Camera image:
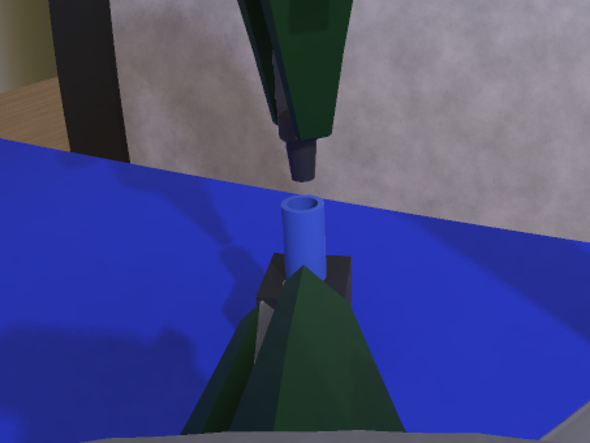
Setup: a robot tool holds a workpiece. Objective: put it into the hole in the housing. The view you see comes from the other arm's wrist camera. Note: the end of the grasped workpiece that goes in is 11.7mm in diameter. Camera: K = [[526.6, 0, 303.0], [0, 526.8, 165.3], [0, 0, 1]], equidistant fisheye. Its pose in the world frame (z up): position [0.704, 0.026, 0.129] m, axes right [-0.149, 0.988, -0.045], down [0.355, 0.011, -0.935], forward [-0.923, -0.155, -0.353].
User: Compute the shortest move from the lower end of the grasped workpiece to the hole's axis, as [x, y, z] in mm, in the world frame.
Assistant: [0.5, -0.7, 0.0]
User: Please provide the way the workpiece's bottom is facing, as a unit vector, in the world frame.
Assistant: [0.00, 0.02, -1.00]
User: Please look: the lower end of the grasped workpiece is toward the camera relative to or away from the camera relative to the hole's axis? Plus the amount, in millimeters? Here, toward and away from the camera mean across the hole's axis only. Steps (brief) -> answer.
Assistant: Bottom at [303, 177], hole at [302, 203]
Gap along the axis ≈ 11.0 mm
Pushed straight in, it lands at [304, 203]
Its miss has a component of 0.3 px away from the camera
Scale that way ≈ 1.04 px/mm
Offset = 0.3 / 1.04 = 0.3 mm
Answer: Away, 0.3 mm
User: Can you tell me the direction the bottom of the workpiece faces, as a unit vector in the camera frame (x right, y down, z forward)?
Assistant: [0.06, 0.93, 0.35]
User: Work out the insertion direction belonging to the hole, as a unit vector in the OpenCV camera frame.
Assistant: [0.04, 0.93, 0.35]
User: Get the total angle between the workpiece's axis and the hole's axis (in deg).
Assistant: 1°
